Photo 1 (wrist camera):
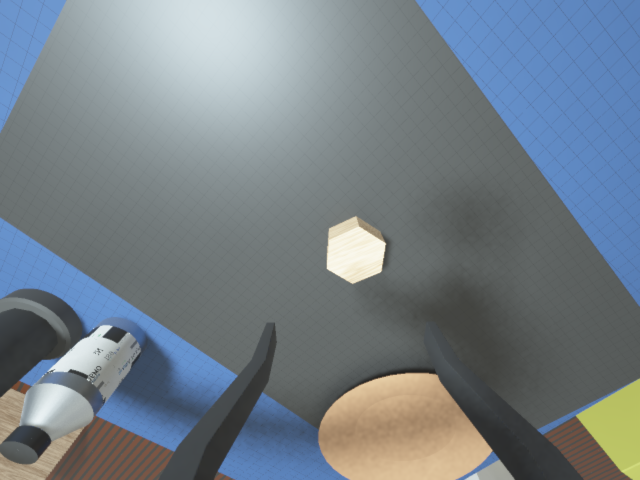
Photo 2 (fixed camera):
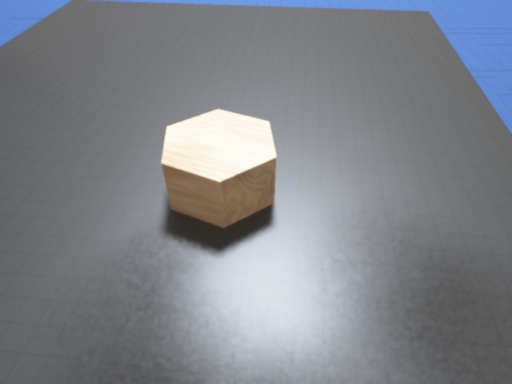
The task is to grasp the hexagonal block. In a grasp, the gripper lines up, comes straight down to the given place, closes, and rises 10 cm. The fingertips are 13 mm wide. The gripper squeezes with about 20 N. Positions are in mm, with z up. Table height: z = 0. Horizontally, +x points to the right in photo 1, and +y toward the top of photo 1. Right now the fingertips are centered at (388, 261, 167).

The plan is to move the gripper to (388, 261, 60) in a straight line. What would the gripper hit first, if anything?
Nothing
